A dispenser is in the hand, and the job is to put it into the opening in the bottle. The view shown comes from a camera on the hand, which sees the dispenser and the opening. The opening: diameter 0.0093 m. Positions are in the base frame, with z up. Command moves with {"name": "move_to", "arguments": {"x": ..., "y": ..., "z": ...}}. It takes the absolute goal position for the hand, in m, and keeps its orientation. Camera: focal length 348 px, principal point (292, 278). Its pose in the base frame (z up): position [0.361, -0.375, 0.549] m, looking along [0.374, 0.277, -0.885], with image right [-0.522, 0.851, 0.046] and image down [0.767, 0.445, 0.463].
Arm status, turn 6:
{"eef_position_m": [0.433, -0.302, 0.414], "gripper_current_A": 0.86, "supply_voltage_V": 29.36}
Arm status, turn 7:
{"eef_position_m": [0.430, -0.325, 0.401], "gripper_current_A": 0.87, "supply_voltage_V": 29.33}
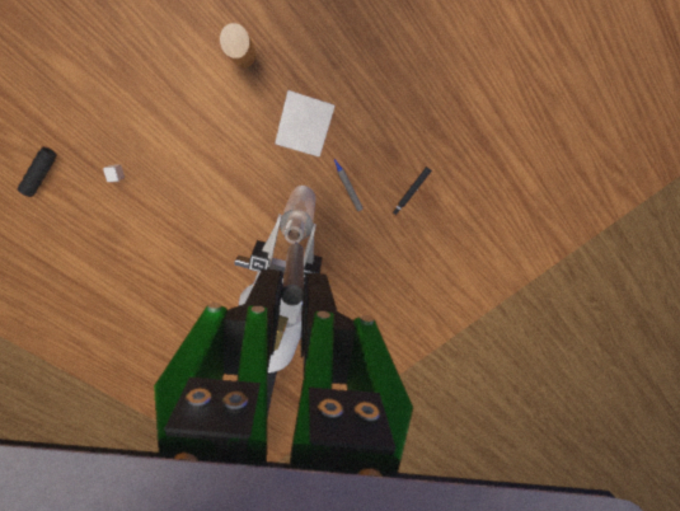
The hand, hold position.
{"name": "move_to", "arguments": {"x": 0.430, "y": -0.325, "z": 0.401}}

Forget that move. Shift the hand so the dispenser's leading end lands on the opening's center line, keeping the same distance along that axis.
{"name": "move_to", "arguments": {"x": 0.433, "y": -0.328, "z": 0.401}}
